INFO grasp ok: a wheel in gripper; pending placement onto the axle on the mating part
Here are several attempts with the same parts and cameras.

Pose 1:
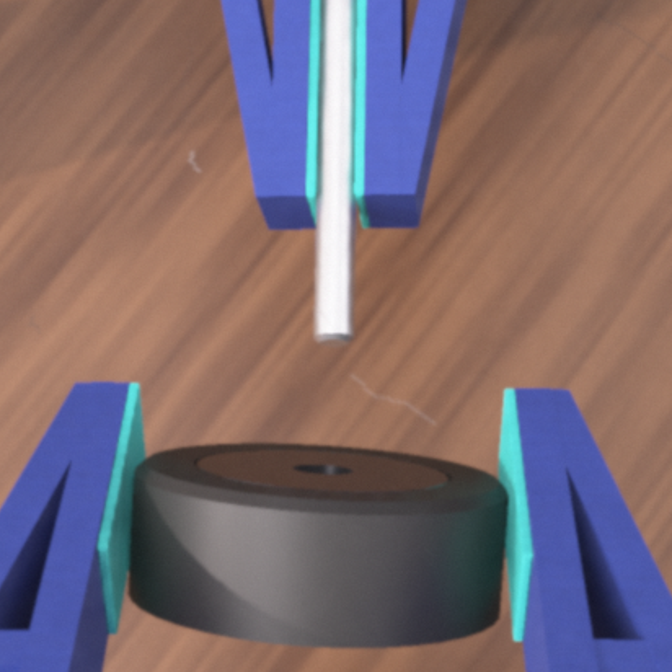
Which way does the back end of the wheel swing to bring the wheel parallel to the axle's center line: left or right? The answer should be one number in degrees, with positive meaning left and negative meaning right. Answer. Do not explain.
-2.5
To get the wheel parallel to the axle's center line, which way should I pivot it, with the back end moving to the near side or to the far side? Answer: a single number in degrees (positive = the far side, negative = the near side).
-19.4

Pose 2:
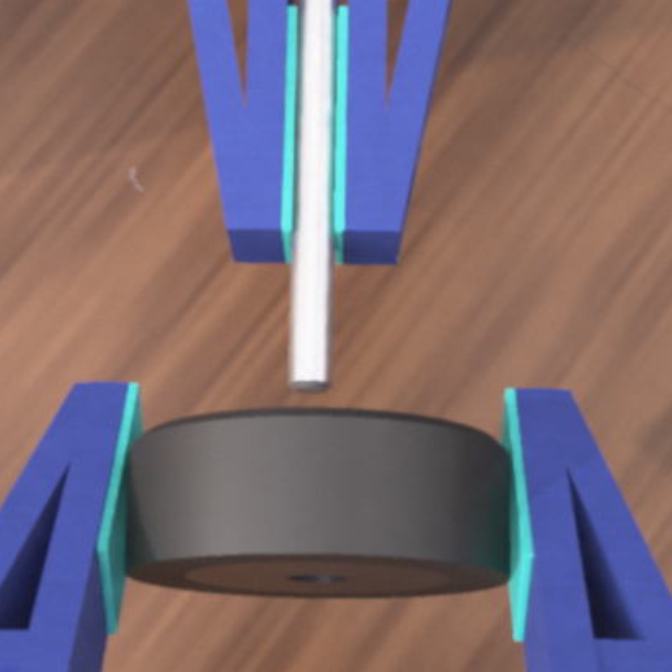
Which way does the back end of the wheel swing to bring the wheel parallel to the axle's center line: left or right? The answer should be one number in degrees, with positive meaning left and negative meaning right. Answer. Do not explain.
+0.1
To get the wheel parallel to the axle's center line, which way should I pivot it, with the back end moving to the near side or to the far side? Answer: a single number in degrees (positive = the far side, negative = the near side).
0.0

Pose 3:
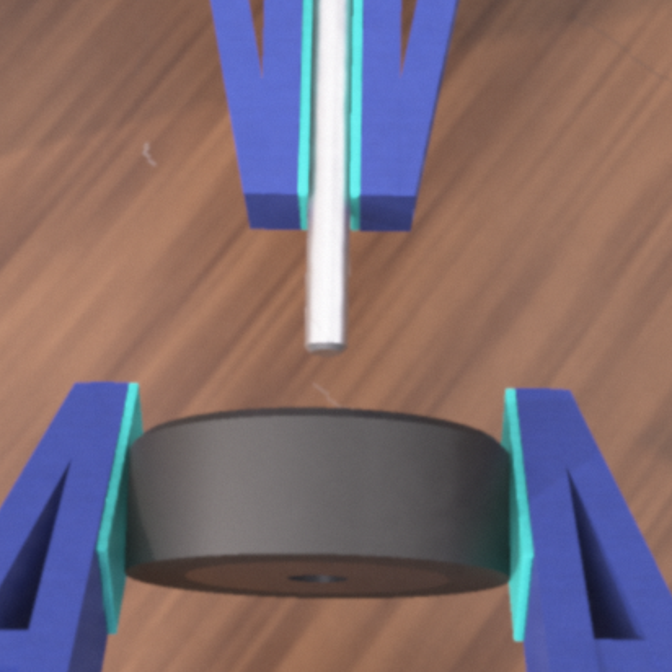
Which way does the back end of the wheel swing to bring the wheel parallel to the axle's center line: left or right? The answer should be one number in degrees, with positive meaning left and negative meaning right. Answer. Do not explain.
0.0
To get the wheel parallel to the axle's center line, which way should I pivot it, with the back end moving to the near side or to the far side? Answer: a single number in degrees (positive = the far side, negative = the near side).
0.0
